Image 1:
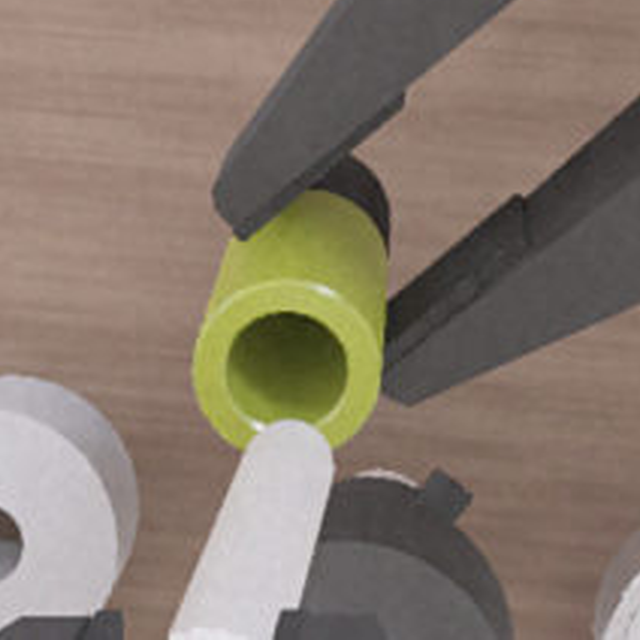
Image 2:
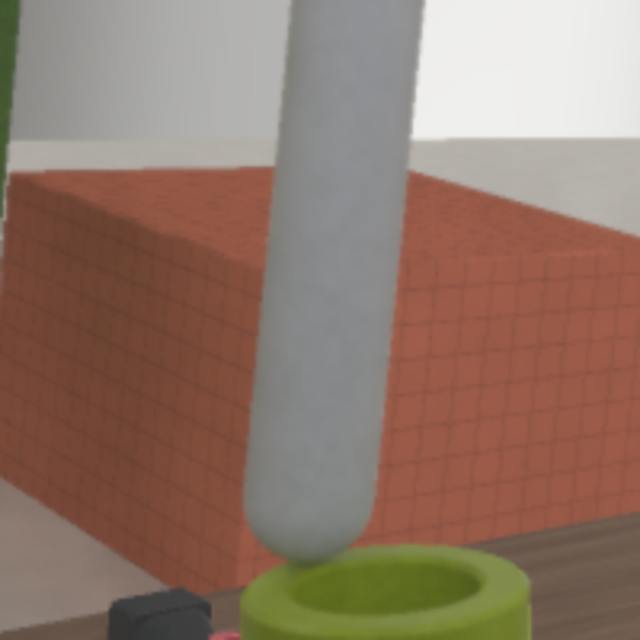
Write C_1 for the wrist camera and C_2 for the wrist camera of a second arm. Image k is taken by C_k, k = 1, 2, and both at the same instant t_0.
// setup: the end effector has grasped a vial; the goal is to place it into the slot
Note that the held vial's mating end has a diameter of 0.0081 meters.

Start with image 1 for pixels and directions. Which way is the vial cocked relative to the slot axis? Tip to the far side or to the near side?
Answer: Far side
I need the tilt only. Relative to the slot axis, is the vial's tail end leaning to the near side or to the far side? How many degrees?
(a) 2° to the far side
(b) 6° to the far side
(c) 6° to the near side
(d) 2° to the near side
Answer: c
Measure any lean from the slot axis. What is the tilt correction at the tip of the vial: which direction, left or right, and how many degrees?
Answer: Left, 3°
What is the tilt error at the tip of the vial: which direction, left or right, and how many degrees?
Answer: Right, 3°
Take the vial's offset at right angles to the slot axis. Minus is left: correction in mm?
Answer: -1.9 mm
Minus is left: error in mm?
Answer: 1.9 mm
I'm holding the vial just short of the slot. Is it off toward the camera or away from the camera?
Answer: It's off away from the camera.
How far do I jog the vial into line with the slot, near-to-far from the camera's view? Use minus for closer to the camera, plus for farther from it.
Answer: -7.3 mm
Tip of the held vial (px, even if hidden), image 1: [293, 452]
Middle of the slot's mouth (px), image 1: [286, 372]
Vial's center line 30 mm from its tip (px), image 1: [246, 588]
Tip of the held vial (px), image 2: [303, 557]
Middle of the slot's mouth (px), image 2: [387, 583]
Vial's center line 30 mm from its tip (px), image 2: [350, 83]
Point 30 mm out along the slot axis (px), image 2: [385, 87]
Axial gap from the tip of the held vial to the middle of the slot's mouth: 0.2 mm
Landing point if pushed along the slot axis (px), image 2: [303, 561]
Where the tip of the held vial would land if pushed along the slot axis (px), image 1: [293, 451]
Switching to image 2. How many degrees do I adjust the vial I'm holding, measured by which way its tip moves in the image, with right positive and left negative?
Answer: 6°
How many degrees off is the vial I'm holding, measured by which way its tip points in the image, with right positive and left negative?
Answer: -6°
